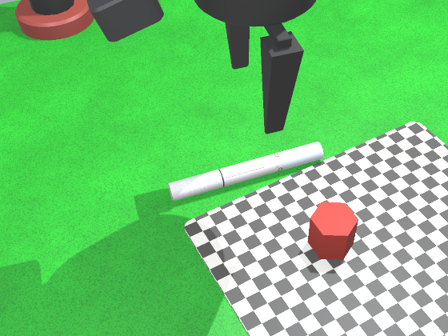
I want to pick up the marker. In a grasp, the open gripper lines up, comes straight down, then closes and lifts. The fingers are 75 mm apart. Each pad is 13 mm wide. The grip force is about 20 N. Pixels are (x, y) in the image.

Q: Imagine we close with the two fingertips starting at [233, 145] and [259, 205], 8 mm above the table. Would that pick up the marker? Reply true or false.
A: true
